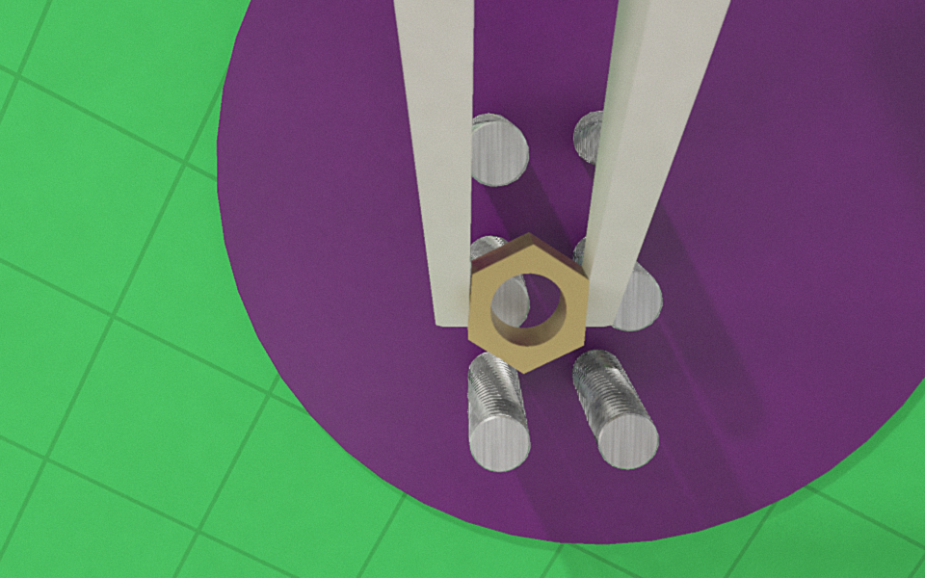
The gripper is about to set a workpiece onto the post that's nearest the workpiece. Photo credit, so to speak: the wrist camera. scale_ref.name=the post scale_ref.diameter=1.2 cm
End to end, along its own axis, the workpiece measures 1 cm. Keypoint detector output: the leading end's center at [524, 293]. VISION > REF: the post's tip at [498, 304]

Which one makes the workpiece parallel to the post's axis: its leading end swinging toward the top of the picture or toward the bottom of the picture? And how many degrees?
Down, 3 degrees
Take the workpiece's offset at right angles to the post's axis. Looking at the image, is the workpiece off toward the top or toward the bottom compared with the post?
It's off toward the top of the image.
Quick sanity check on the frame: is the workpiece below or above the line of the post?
Above
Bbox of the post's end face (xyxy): [467, 274, 529, 334]
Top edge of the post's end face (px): [498, 274]
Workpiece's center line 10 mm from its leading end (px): [528, 310]
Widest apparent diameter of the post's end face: 62 px
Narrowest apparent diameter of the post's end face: 60 px
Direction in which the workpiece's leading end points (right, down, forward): [0.00, -0.26, 0.97]
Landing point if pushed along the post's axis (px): [521, 283]
